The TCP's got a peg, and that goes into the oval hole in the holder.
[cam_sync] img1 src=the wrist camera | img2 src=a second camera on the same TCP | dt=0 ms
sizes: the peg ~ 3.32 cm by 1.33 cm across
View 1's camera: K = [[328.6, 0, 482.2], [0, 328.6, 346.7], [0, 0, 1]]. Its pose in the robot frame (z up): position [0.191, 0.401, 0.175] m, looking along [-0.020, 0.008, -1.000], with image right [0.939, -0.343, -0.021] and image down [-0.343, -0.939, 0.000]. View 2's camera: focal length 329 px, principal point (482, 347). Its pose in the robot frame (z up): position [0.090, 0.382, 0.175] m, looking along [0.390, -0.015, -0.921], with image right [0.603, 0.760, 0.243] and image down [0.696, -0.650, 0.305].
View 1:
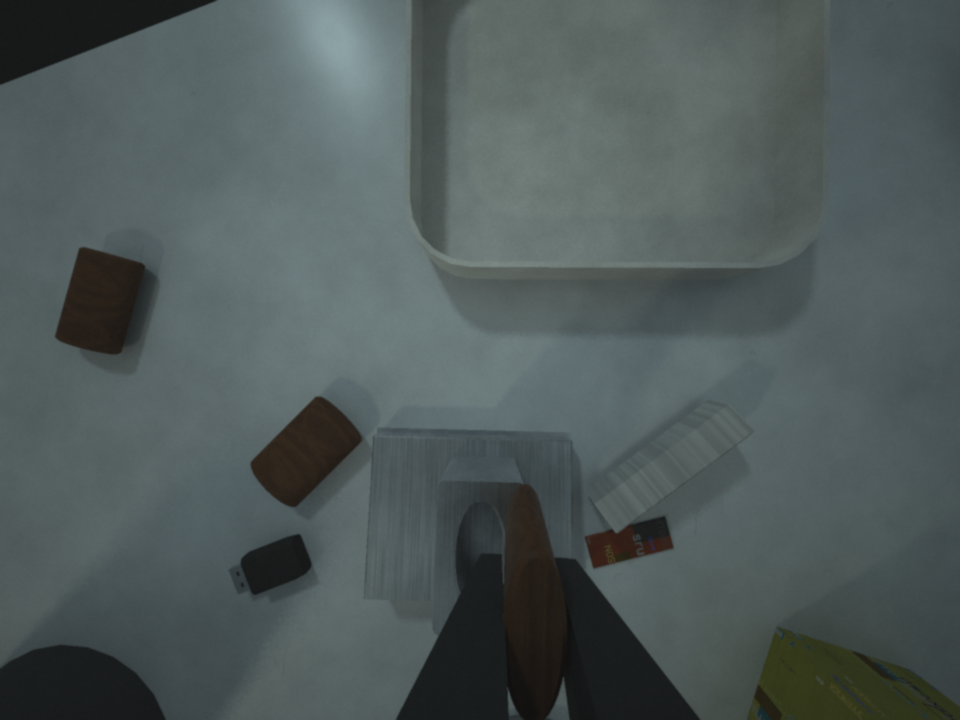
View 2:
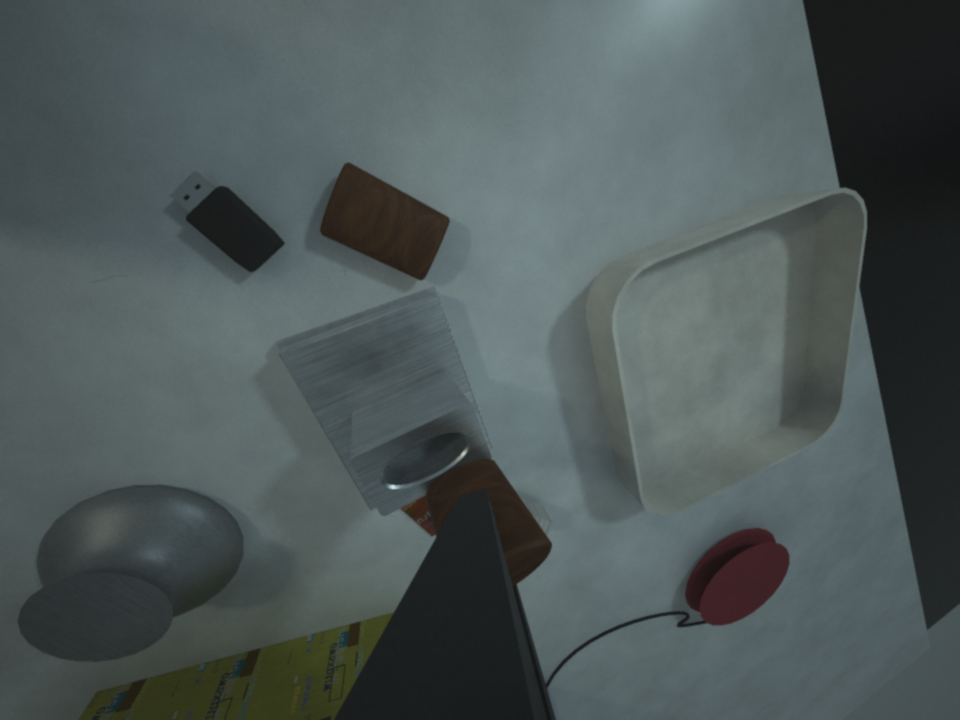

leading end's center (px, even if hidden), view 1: (524, 531)
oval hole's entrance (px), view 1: (479, 557)
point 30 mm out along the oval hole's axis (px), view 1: (476, 616)
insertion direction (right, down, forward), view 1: [0.02, 0.11, 0.99]
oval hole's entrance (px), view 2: (426, 459)
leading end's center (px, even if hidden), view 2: (461, 478)
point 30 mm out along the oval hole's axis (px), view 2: (444, 511)
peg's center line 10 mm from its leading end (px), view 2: (467, 492)
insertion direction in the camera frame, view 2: [-0.35, -0.26, 0.90]
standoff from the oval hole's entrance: 2 mm
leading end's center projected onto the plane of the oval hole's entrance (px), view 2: (460, 476)
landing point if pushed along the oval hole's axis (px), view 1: (523, 529)

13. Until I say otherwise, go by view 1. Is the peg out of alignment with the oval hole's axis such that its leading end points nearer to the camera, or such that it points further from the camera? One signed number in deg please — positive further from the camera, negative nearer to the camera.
1

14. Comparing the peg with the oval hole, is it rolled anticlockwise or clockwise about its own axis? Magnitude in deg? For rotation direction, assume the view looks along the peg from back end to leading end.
clockwise, 1°

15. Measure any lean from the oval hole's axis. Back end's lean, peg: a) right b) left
b

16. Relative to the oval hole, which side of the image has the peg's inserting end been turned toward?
Right

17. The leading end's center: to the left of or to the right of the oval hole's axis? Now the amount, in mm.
right, 16 mm

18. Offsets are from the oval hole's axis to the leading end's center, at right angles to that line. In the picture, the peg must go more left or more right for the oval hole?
More left

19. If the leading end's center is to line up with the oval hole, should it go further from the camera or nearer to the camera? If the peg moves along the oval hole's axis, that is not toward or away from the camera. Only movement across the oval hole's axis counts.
further

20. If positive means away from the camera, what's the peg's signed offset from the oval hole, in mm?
-8 mm

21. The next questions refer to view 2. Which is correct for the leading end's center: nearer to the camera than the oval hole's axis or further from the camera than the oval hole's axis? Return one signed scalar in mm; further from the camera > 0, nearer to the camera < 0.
15

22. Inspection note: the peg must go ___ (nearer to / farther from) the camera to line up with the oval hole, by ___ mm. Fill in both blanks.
Nearer to, 15 mm
